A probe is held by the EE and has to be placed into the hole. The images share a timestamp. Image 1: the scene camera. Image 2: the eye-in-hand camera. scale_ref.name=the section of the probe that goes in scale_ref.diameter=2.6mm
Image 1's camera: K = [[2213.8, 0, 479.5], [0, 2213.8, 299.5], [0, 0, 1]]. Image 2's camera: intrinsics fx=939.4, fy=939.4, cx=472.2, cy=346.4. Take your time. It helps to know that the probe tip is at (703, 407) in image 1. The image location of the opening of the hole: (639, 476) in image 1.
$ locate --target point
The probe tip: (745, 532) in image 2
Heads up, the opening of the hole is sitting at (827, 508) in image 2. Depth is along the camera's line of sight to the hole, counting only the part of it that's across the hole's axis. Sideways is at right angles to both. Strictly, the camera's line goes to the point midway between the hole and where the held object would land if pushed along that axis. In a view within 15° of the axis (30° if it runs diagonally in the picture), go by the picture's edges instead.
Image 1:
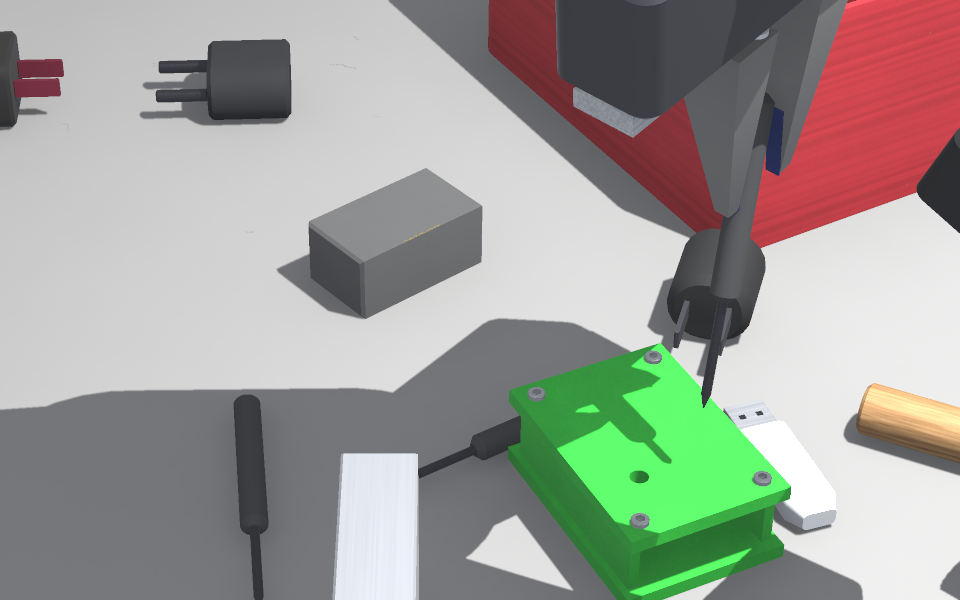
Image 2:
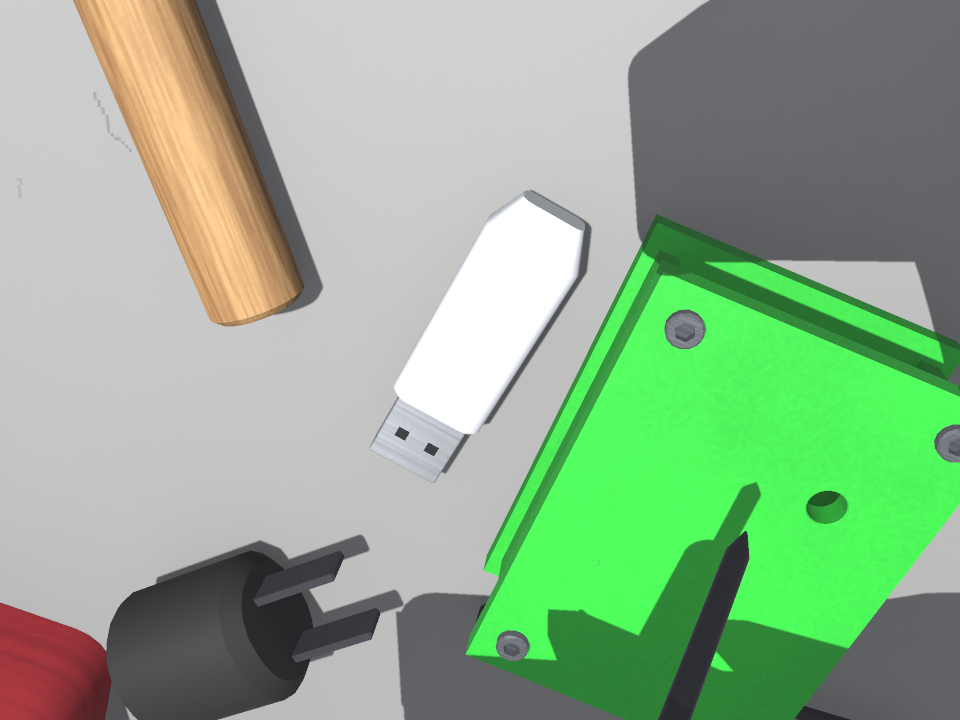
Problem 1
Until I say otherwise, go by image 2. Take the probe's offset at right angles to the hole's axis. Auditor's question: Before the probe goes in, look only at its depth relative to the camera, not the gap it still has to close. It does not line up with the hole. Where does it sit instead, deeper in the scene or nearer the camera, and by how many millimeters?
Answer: Nearer the camera, 13.0 mm

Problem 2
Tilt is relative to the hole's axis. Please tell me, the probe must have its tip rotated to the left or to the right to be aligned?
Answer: To the left.

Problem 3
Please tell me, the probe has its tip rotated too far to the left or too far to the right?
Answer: Too far to the right.

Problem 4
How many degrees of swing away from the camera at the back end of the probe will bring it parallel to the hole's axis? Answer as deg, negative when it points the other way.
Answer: 0

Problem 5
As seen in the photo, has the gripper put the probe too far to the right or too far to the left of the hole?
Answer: It has put it too far to the left.

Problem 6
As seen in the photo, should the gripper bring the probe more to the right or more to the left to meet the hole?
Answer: It should bring it more to the right.
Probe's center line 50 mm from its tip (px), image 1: (737, 221)
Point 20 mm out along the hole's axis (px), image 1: (643, 417)
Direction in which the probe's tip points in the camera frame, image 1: [-0.14, 0.94, 0.30]
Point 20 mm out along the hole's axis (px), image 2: (862, 609)
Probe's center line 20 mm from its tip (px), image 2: (695, 665)
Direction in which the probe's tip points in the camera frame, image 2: [0.46, -0.48, 0.75]
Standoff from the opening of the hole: 19.8 mm
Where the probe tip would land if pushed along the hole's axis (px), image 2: (727, 442)
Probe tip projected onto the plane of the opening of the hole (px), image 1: (698, 466)
